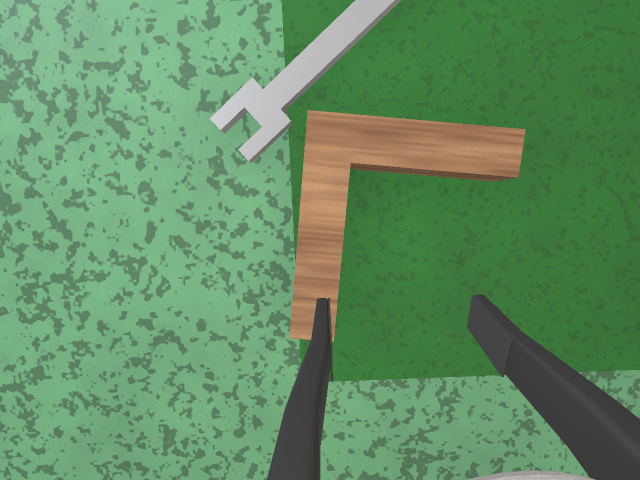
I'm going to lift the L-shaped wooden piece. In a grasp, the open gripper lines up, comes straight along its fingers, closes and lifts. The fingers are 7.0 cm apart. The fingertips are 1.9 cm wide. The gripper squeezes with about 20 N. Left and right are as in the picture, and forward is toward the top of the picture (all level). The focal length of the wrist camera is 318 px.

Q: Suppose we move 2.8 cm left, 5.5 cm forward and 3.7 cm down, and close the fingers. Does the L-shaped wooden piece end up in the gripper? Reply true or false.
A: true

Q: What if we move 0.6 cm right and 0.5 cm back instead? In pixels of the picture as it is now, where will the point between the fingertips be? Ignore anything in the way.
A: (410, 321)
